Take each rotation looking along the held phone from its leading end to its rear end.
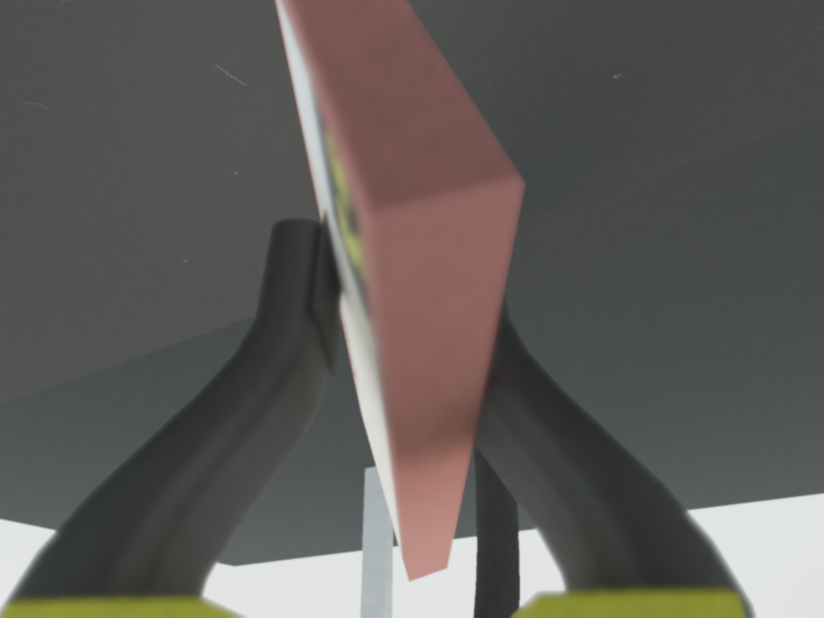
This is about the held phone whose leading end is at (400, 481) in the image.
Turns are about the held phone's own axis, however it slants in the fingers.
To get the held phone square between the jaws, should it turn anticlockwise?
yes
